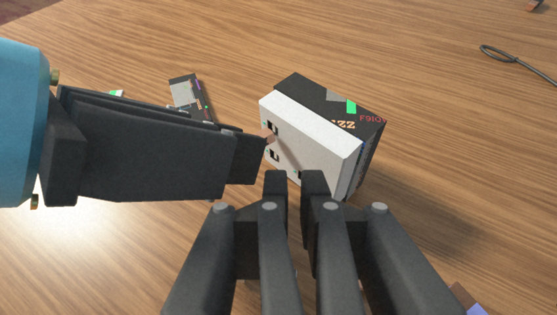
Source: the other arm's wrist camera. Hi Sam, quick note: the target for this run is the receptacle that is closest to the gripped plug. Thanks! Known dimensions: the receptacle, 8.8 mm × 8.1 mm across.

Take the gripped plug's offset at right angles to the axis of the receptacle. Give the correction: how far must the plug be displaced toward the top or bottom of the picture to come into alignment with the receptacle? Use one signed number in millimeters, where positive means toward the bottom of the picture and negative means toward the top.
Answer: -2.4 mm

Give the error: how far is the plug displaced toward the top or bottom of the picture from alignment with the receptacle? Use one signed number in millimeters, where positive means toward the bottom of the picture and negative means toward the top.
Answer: +2.4 mm

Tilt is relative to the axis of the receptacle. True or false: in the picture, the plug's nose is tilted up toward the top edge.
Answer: False
